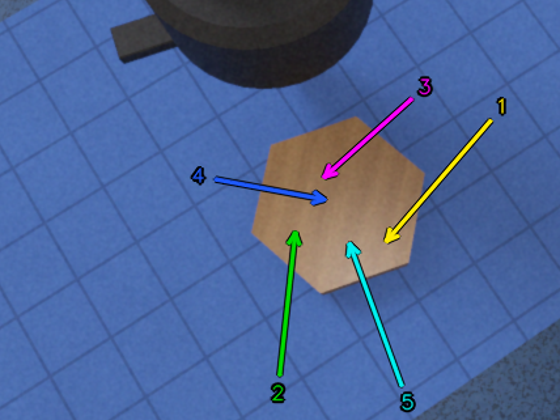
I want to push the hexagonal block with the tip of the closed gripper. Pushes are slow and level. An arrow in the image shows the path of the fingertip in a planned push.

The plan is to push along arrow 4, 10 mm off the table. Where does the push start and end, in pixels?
From (216, 179) to (324, 199)

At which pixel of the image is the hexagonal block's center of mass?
(339, 205)

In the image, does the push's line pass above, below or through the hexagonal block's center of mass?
Through it

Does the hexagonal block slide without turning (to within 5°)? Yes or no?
Yes
